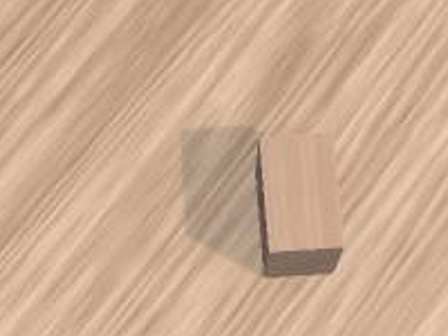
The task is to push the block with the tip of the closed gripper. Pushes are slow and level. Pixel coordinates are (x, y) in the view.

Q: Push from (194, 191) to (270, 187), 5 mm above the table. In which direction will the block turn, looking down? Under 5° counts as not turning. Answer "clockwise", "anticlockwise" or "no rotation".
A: clockwise
